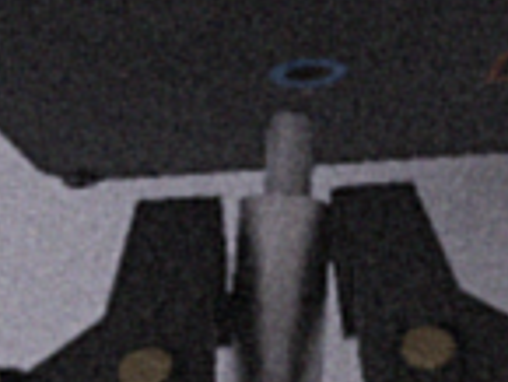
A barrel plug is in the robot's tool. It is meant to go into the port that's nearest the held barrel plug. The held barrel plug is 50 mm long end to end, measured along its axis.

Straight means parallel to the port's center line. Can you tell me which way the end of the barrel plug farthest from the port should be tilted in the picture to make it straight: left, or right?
Right
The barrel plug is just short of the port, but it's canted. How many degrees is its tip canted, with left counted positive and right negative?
-8°
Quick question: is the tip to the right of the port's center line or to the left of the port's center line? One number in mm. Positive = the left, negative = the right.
2.1
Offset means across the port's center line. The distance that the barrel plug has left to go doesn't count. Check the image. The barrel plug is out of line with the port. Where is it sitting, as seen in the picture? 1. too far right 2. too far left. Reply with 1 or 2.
2
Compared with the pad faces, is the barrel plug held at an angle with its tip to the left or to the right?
right
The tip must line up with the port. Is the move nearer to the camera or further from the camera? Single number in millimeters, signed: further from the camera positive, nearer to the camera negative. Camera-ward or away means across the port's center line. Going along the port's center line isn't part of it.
-3.6
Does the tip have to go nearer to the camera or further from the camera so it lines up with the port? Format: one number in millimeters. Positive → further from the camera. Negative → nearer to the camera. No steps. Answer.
-3.6
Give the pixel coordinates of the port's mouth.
(308, 73)
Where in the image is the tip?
(293, 114)
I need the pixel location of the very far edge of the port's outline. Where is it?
(308, 81)
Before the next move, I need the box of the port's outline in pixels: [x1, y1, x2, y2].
[283, 64, 333, 81]
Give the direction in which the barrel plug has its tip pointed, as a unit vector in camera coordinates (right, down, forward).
[0.07, -0.97, 0.24]
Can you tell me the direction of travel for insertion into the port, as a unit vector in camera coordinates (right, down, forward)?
[-0.08, -0.97, 0.23]
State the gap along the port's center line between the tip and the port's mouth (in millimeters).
3.6 mm
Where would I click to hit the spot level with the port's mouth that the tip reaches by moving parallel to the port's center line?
(291, 84)
